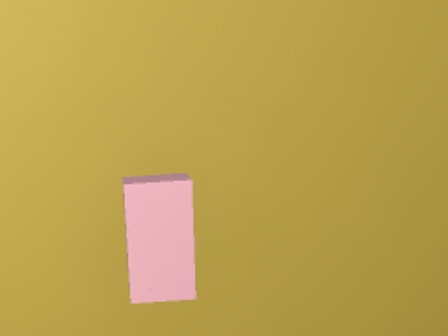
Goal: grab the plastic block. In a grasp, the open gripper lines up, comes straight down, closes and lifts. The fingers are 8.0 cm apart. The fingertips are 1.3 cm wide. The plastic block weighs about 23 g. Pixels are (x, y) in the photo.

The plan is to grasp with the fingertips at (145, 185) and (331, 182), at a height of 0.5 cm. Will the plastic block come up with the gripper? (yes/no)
no
